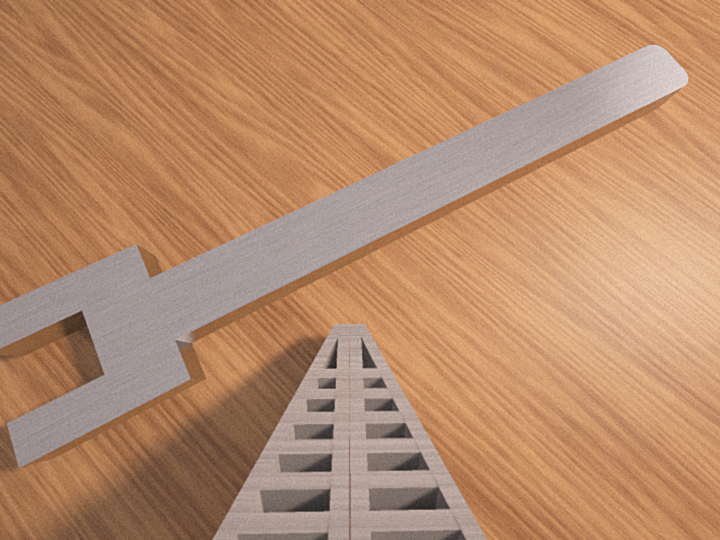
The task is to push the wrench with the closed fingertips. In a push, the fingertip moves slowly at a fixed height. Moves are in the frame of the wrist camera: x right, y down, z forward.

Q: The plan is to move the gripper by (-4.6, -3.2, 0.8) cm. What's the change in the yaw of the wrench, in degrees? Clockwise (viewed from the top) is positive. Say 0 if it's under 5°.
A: 12

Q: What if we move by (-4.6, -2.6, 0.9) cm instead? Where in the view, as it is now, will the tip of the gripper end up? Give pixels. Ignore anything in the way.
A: (221, 260)
